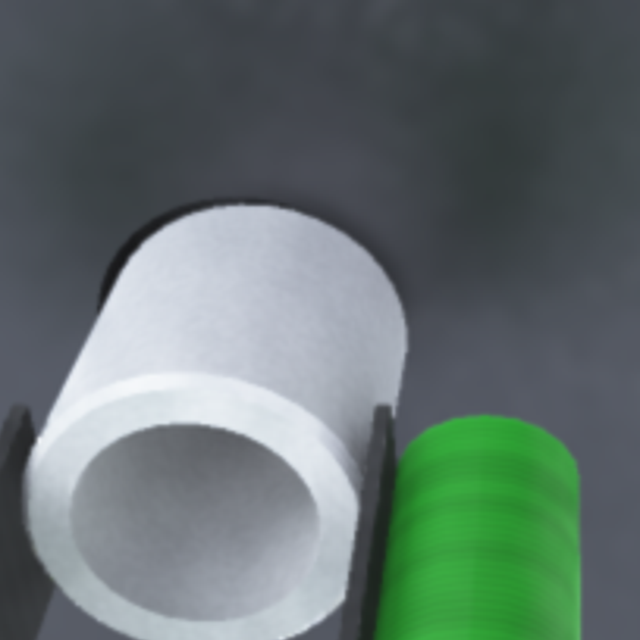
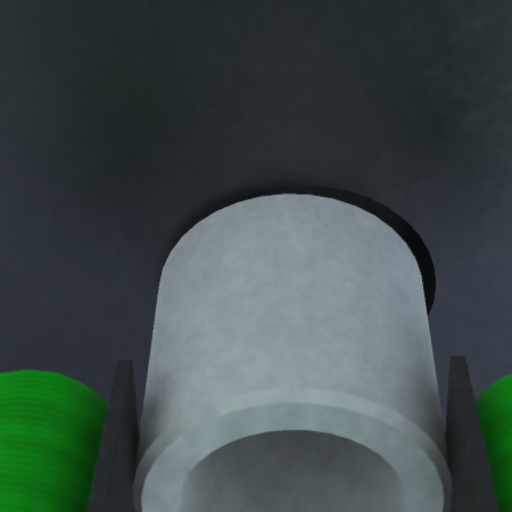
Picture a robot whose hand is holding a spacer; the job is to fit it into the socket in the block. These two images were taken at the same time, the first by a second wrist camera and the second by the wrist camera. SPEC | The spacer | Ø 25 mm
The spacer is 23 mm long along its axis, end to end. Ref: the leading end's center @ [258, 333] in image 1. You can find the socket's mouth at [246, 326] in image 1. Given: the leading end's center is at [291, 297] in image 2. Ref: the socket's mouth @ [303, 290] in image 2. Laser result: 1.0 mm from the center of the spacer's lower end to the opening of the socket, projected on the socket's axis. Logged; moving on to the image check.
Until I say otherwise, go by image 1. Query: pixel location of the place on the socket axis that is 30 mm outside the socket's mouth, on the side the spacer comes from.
[158, 584]
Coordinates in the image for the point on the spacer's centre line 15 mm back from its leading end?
[220, 448]
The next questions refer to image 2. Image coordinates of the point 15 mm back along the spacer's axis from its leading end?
[292, 422]
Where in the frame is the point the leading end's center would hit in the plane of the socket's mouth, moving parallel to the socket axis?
[291, 290]
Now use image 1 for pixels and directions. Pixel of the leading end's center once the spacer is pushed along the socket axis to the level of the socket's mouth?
[261, 326]
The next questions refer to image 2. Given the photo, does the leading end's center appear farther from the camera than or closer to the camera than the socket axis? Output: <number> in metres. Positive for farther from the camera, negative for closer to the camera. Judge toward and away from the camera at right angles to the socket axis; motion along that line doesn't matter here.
0.000
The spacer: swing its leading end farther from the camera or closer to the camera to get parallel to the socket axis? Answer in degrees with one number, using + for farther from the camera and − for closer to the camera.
0
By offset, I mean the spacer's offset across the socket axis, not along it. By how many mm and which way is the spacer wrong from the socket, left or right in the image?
1 mm left
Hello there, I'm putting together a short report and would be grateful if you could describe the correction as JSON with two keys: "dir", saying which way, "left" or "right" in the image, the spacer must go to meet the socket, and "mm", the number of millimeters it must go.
{"dir": "right", "mm": 1}
